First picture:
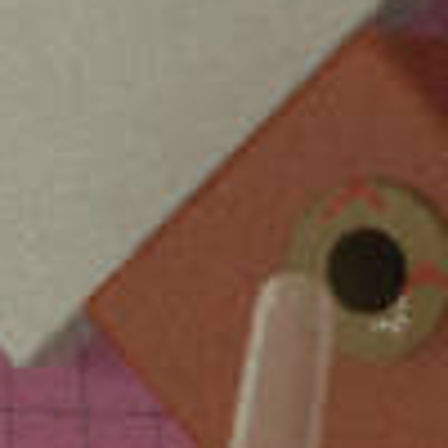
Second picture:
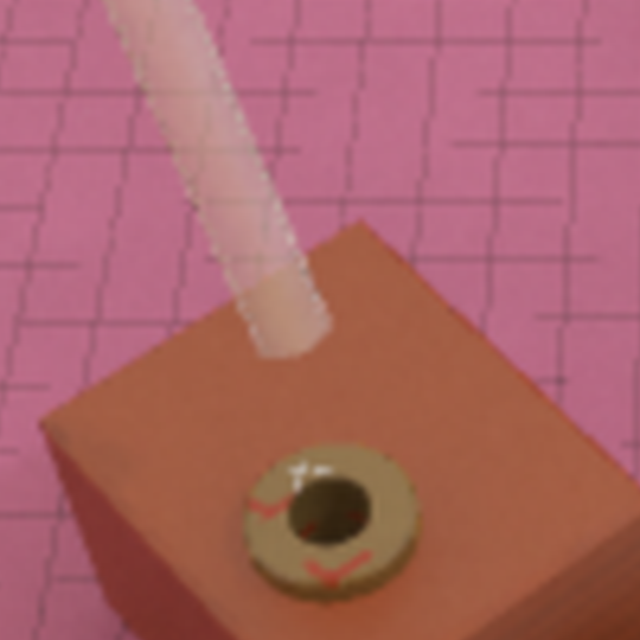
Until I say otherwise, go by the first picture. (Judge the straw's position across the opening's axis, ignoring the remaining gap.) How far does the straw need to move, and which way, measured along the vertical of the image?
2.5 mm toward the top

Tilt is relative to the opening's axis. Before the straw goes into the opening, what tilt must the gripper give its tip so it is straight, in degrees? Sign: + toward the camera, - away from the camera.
+11.9°

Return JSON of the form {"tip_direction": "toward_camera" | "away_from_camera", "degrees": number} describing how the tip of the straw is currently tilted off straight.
{"tip_direction": "away_from_camera", "degrees": 11.9}

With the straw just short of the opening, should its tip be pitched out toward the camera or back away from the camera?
Out toward the camera

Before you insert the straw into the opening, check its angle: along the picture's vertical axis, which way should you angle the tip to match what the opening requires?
Down

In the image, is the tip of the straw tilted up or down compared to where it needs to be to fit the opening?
up
